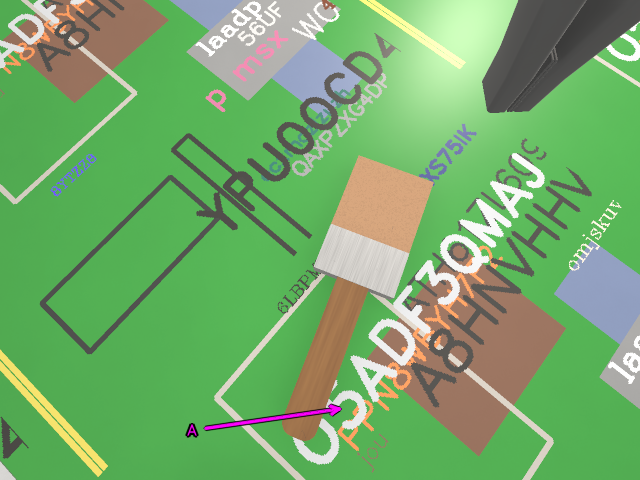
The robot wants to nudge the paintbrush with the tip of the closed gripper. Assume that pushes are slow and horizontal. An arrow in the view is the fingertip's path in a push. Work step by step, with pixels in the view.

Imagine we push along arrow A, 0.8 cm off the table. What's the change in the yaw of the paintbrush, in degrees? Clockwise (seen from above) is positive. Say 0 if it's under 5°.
Center of mass: [357, 271]
Path: [205, 428] to [339, 408]
Looking along the push, its line passes 6.9 cm right of the center of mass.
Pushing on the right turns it counterclockwise.
Answer: -20
